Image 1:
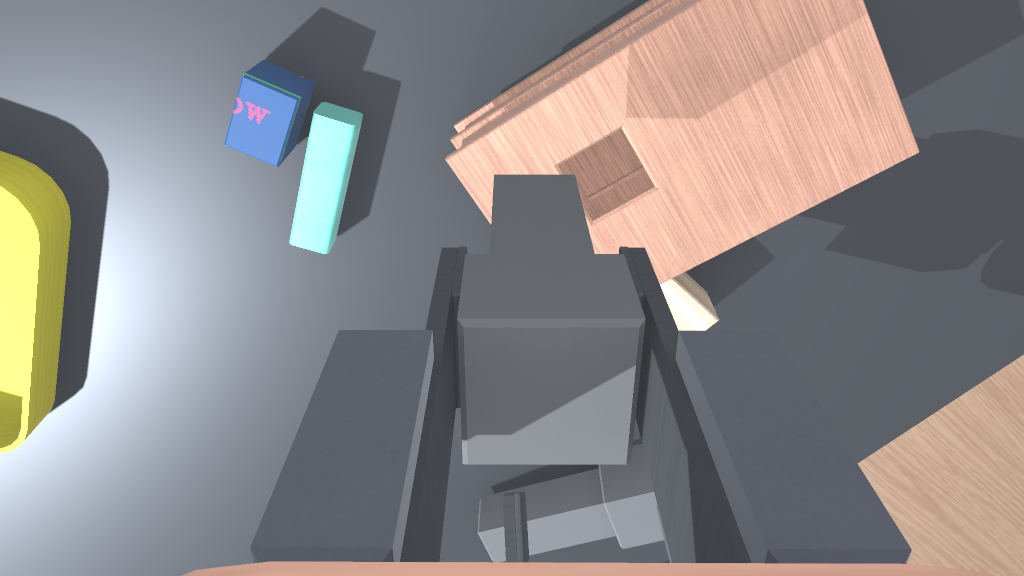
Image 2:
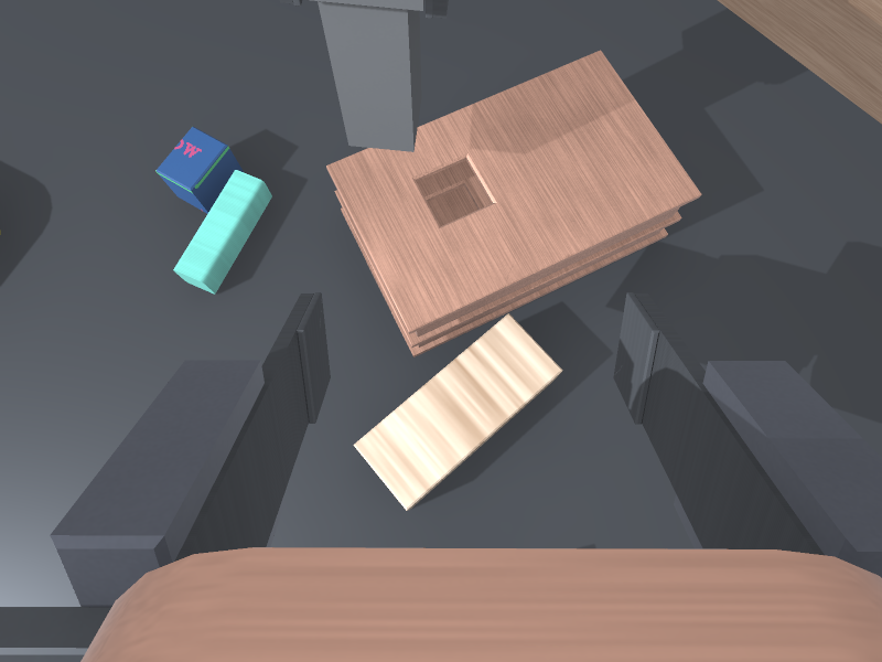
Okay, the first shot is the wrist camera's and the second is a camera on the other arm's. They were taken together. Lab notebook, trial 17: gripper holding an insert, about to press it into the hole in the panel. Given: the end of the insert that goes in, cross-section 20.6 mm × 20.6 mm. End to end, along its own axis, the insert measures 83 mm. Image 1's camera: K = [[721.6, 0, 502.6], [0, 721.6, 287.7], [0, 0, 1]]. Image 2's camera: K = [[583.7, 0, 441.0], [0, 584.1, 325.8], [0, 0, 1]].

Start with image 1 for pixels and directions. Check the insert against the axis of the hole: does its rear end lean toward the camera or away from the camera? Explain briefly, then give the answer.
If it were straight, the insert would be seen about 24° from end-on
It's seen about 21° from end-on
Its rear end leans 24 - 21 = 3° toward the camera, so its tip points away from the camera
Final answer: Toward
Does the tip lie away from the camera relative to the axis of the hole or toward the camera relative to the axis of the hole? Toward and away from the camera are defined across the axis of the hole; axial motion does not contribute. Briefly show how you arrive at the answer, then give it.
Image 1: tip at (533, 210), hole at (607, 177)
Image 2: tip at (386, 124), hole at (453, 189)
Let g be the gap along the axis, d the offset away from image 1's camera, and s the offset to the right in image 1
s ≈ -21.8 mm
In image 1 it looks 2.5 mm out along the axis: 0.37 g + 0.92 d + 0.12 s = 2.5
In image 2 it looks 19.7 mm out along the axis: 0.5 g - 0.86 d + 0.12 s = 19.7
Solving: g = 32.0 mm, d = -7.3 mm
Final answer: Toward
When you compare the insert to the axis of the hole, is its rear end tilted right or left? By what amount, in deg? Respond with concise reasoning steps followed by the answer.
Tip at (533, 210)
50 mm back along its center line: (541, 301)
If it were straight, that would be at (538, 309)
The difference has a component of 4.7 px right
At about 4.95 px/mm, that's 4.7 / 4.95 = 0.9 mm
Its rear end leans asin(0.9 / 50) = 1° that way, so its tip points left
Final answer: 1° right
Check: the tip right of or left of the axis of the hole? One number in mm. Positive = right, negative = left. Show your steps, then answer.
Tip at (533, 210), hole at (607, 177)
Gap along the axis ≈ 32.0 mm
Pushed straight in, it lands at (531, 168)
Its miss has a component of 72.8 px left
Scale that way ≈ 3.34 px/mm
Offset = 72.8 / 3.34 = 21.8 mm
Final answer: -21.8
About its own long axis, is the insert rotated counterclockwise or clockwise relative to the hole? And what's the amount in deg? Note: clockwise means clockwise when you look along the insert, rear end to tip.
32° clockwise
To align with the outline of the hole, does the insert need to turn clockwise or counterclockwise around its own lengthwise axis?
Counterclockwise
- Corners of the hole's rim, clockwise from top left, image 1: (558, 166), (622, 129), (655, 187), (593, 222)
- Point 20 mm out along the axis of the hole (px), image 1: (614, 203)
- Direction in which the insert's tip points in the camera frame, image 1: [0.01, -0.46, 0.89]
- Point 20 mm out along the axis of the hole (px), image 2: (455, 159)
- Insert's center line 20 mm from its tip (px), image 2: (381, 79)
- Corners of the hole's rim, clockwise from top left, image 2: (415, 178), (466, 155), (493, 201), (440, 225)
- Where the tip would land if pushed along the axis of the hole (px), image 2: (393, 177)
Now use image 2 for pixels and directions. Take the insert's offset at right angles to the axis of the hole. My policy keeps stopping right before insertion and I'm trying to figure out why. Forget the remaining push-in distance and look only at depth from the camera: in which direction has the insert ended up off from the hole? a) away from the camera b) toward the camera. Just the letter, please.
a
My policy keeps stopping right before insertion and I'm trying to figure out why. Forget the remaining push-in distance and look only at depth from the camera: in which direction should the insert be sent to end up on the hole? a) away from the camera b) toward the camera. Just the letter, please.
b
